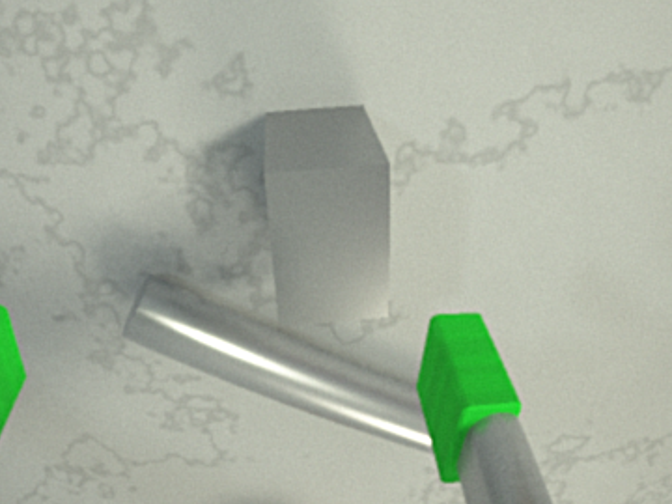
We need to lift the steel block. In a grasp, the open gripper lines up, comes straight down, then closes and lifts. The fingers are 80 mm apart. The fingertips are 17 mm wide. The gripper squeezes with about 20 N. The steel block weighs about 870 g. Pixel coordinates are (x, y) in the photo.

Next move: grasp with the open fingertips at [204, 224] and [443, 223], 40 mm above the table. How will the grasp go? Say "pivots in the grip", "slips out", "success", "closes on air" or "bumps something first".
success
